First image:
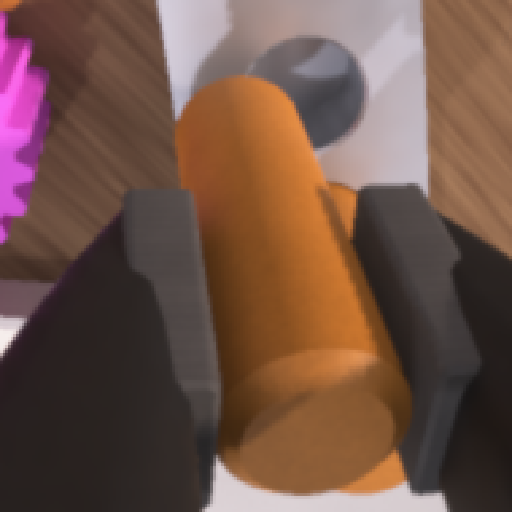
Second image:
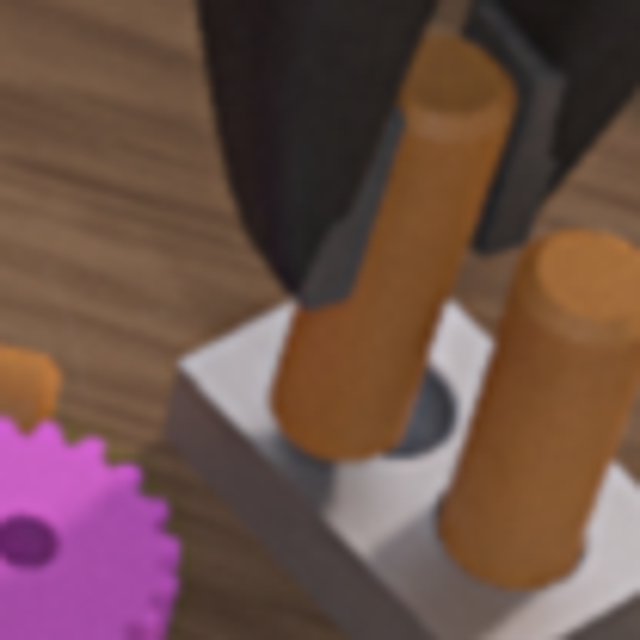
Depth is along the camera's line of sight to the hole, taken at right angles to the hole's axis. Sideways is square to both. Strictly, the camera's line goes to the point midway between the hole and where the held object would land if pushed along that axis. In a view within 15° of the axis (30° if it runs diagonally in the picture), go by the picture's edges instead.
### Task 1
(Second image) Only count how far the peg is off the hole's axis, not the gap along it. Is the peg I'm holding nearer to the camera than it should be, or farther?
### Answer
It's nearer than it should be.
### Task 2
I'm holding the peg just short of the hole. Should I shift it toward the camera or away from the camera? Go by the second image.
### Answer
I should shift it away from the camera.
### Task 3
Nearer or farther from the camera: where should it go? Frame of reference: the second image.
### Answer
farther
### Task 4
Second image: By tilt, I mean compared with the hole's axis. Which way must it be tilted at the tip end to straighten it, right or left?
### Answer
right
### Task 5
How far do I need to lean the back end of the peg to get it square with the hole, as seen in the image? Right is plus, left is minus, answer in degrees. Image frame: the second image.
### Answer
-1.7°
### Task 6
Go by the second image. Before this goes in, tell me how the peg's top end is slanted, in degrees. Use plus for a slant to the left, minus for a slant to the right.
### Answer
-1.7°
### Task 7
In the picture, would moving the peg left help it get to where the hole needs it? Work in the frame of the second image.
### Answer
No
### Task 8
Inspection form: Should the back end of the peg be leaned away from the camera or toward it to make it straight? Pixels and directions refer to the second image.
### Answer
The back end should be leaned 1.7° toward the camera.
